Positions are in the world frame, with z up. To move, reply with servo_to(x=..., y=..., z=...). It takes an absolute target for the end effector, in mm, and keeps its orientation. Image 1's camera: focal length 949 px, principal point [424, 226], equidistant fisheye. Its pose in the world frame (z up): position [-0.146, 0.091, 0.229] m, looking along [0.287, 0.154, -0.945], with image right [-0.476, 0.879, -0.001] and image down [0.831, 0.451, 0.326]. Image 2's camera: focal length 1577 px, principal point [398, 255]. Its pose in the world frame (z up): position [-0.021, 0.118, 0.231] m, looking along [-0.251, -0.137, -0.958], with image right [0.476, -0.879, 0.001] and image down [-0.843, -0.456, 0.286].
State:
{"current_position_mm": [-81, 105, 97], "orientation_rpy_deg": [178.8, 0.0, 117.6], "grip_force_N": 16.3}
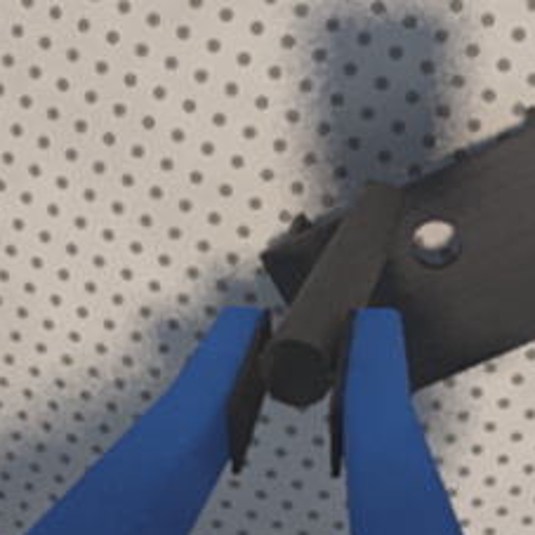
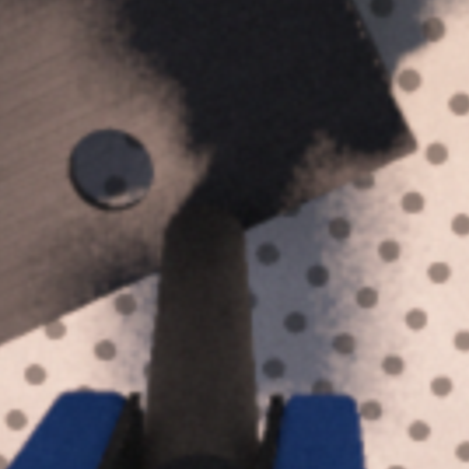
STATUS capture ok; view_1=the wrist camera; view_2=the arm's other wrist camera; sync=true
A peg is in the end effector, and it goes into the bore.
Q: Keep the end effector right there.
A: servo_to(x=-81, y=105, z=97)

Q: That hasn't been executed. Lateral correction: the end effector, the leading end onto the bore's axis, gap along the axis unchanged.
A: servo_to(x=-78, y=120, z=97)
